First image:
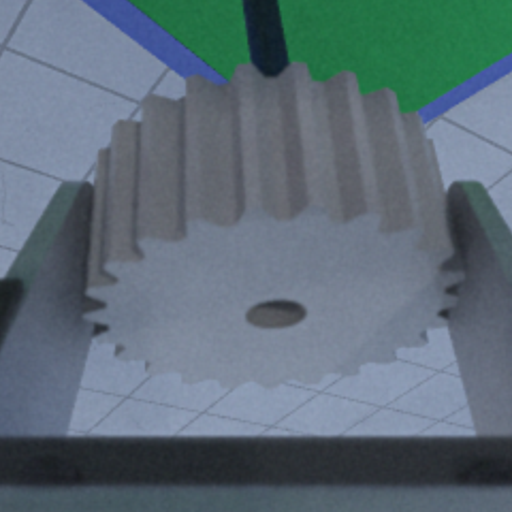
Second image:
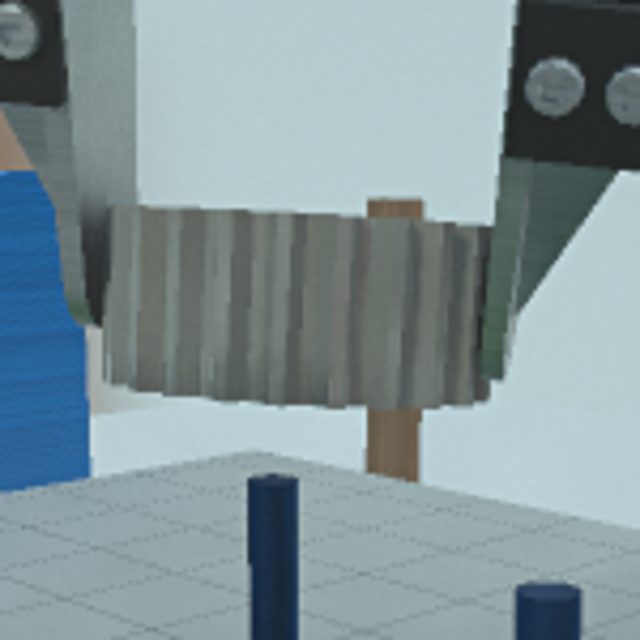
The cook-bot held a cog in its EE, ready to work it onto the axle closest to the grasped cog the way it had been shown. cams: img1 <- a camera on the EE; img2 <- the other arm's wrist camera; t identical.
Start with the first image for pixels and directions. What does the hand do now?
Swing the cog's back end 3 deg right and 4 deg towards the camera, pivoting on its leading end. Shift the cog 3.4 mm right and 3.1 mm away from the camera. Then guide it straight on.
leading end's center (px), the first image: (266, 183)
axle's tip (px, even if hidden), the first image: (281, 133)
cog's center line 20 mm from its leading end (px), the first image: (275, 306)
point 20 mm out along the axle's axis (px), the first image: (297, 233)
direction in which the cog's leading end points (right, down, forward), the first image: [-0.07, -0.81, 0.59]
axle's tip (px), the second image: (272, 479)
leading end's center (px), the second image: (296, 388)
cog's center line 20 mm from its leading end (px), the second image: (304, 227)
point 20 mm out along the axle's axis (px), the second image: (271, 326)
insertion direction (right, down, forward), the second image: [0.00, 0.97, 0.24]
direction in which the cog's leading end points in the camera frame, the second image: [-0.05, 0.98, 0.17]
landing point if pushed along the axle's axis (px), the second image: (296, 485)
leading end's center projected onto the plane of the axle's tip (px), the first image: (257, 123)
